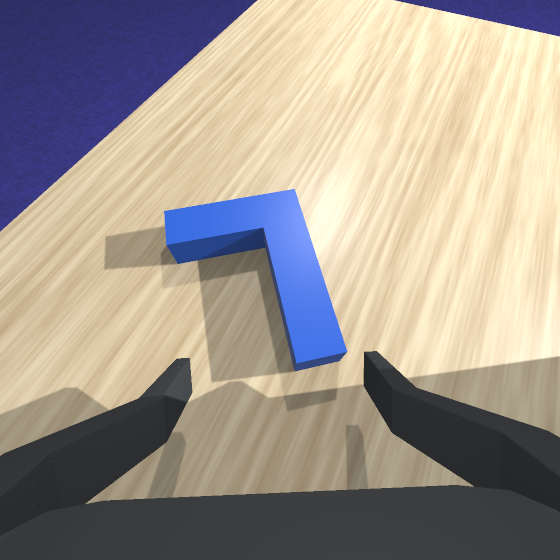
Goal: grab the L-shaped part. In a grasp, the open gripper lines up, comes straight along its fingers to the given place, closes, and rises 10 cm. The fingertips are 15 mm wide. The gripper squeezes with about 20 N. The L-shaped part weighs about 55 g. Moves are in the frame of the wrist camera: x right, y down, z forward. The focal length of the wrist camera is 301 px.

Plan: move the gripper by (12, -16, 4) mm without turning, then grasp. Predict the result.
The fingers miss it, and close on air.
